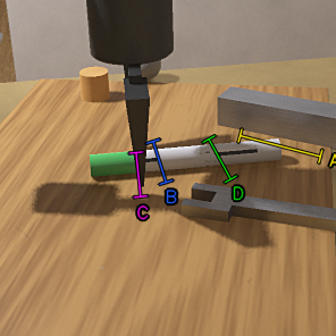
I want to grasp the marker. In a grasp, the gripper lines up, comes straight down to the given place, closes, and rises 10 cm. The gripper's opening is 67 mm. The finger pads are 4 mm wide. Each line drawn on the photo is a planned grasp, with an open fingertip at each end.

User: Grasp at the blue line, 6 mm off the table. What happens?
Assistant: It's held firmly, and lifts cleanly.
